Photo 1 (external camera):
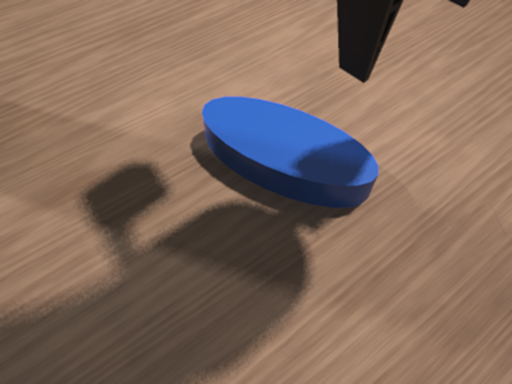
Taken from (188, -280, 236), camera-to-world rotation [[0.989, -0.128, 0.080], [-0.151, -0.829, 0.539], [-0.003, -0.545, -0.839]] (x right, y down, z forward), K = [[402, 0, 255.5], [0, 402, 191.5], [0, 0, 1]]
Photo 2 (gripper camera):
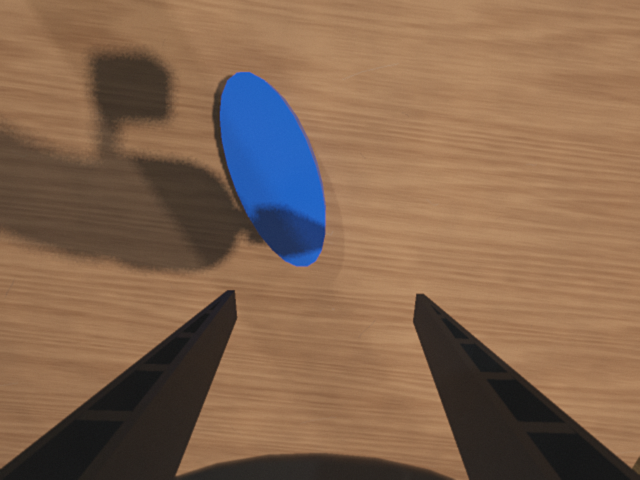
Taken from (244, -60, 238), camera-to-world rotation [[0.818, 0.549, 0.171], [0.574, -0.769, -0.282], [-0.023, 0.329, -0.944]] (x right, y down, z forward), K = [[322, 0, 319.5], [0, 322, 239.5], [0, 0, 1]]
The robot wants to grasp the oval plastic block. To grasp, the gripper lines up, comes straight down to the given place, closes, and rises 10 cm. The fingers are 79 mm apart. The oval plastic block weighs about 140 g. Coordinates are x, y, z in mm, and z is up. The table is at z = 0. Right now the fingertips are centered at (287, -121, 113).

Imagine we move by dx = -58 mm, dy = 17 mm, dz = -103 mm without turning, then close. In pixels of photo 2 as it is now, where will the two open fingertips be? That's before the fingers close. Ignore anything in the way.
(217, 168) and (329, 170)

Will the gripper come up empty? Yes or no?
No

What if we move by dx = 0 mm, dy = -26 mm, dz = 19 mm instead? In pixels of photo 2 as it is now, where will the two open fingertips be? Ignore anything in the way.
(192, 373) and (383, 377)

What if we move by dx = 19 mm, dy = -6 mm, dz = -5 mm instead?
(266, 328) and (433, 332)

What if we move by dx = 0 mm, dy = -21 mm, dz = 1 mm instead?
(212, 339) and (384, 342)

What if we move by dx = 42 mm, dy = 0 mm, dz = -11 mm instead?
(315, 337) and (474, 340)
